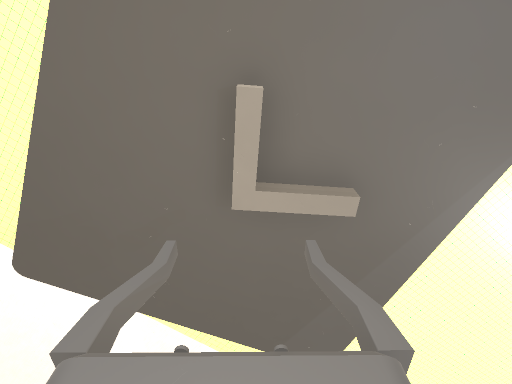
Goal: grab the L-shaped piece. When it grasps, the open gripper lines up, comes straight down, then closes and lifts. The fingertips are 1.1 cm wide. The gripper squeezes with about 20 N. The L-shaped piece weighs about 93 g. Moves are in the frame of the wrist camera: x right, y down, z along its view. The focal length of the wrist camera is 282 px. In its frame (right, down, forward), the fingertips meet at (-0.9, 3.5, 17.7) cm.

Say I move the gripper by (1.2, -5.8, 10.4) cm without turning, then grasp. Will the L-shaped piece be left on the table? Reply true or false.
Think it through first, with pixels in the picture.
Open fingertips: (218, 168) and (298, 168)
Their height above the table: 0.4 cm
Way in: clear.
The fingers overlap it by 1.7 cm from their tips.
Width at the pads: 2.2 cm
Once gripped, the pads press on it head-on.
Weight: about 93 g
Center of mass: (275, 174), 2.9 cm horizontally from the middle of where it's gripped
The pads can hold that.
Answer: false
